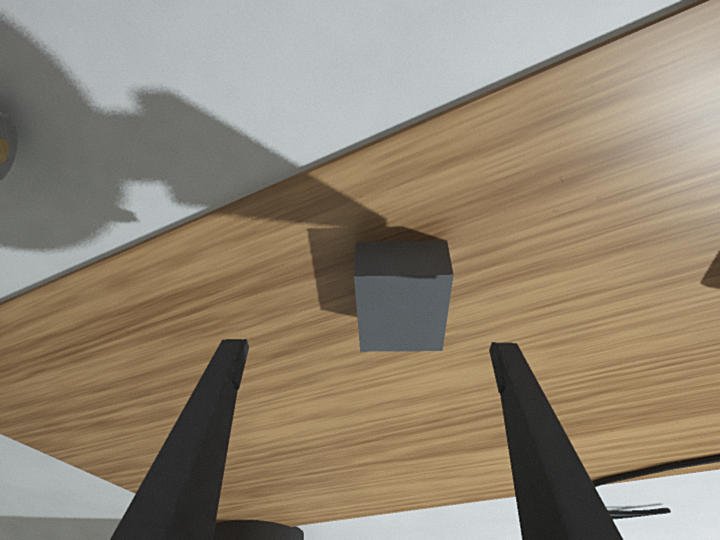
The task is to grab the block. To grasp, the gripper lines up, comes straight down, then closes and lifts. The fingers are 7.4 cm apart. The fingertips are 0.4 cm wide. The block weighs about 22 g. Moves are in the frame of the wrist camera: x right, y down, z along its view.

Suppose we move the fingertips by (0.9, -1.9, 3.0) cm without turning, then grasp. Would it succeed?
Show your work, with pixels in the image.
Open fingertips: (291, 278) and (490, 280)
Their height above the table: 0.5 cm
Way in: clear.
The fingers overlap it by 1.2 cm from their tips.
Width at the pads: 3.2 cm
Once gripped, the pads press on it head-on.
Weight: about 22 g
Center of mass: (401, 299), 0.7 cm horizontally from the middle of where it's gripped
The pads can hold that.
Answer: Yes.

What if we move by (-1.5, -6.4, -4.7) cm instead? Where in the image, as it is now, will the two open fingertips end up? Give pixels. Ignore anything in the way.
(114, 62) and (485, 62)

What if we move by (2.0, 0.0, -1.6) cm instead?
(307, 352) and (582, 355)

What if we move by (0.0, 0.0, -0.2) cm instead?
(246, 343) and (491, 346)

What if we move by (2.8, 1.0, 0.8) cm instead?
(341, 370) and (570, 373)
